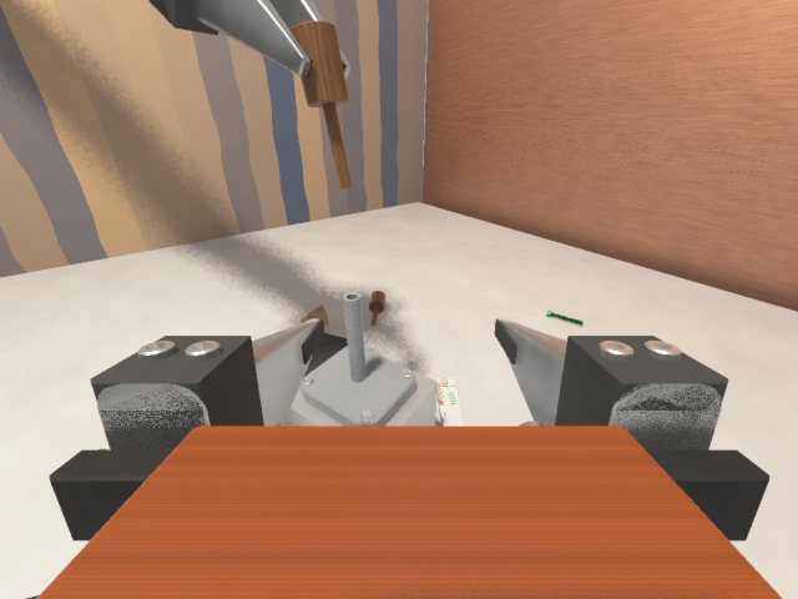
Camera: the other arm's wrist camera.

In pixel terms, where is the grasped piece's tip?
[346, 187]
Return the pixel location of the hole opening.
[352, 296]
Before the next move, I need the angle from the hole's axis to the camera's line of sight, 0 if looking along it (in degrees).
61
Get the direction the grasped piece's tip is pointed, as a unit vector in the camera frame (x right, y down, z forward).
[0.14, 0.90, 0.40]
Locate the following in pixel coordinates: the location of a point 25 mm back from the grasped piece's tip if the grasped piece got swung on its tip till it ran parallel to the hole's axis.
[341, 124]
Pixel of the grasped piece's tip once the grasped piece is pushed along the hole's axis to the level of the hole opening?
[353, 289]
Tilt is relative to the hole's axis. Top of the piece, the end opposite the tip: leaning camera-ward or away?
Away
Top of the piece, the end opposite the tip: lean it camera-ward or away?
Camera-ward
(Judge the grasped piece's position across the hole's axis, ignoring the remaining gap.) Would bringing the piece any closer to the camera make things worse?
No
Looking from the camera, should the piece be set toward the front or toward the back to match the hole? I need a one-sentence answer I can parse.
It should be set toward the front.
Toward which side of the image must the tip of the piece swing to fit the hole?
Left
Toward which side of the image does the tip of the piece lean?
Right
